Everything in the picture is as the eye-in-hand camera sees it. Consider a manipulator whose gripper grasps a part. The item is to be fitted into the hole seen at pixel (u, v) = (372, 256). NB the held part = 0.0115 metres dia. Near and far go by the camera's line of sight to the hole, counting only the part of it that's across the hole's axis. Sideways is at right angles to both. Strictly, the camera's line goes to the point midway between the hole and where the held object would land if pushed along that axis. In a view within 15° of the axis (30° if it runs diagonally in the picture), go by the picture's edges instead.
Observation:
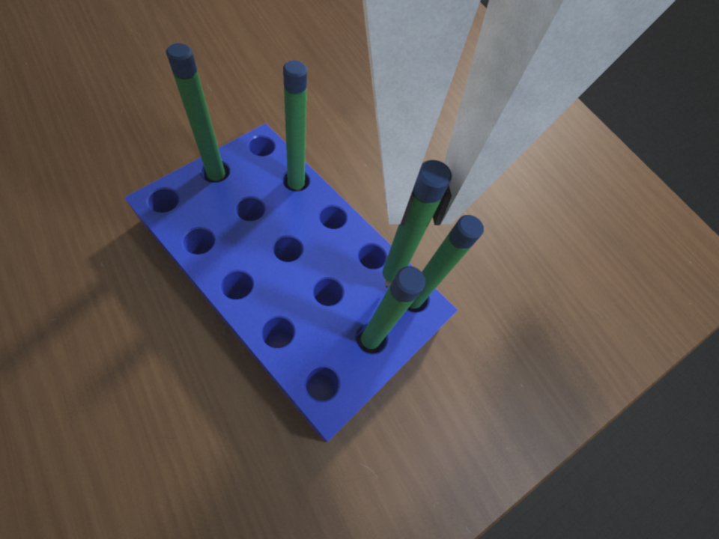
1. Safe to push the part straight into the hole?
No. Swing the part's top 2° to the right and 3° further from the camera, pivoting on its bottom. Move the part 16.0 mm to the left and 17.8 mm further from the camera. Then slide it straight in.
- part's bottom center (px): [386, 287]
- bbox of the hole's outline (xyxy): [358, 243, 385, 268]
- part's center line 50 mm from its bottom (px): [402, 250]
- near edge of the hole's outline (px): [367, 267]
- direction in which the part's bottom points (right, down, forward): [-0.08, 0.39, 0.92]
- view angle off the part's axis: 22°
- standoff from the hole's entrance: 4.7 mm
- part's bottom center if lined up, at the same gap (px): [373, 252]
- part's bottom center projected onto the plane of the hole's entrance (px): [385, 289]
